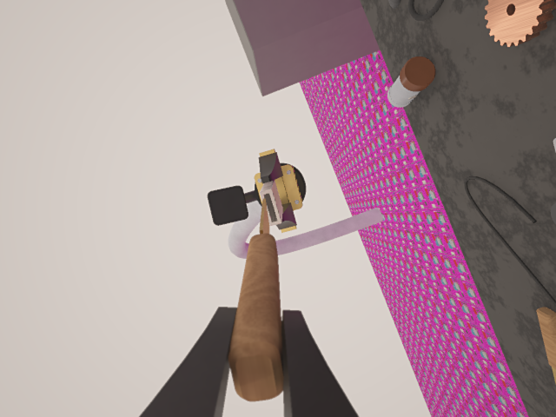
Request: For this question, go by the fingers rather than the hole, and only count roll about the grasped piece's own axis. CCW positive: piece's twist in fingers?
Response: +11.8°
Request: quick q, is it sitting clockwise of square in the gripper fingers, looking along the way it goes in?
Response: no
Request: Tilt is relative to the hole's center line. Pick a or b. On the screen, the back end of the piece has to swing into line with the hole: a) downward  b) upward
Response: b
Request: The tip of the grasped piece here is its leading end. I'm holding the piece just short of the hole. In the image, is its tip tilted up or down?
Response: Up
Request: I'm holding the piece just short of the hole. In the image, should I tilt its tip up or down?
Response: Down
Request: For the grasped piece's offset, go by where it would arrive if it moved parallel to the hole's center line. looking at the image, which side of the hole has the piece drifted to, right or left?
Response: left
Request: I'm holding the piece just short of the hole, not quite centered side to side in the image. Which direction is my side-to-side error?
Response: Leftward.
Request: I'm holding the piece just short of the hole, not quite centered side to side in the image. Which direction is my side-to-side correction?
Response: Rightward.
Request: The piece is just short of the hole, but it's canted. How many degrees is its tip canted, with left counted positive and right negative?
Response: +3.3°
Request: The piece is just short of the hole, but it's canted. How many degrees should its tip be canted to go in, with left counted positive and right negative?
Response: -3.3°
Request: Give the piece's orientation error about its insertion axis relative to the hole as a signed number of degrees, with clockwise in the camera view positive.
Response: 8.3°
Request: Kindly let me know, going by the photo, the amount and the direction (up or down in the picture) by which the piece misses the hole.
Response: Up, 3.4 mm
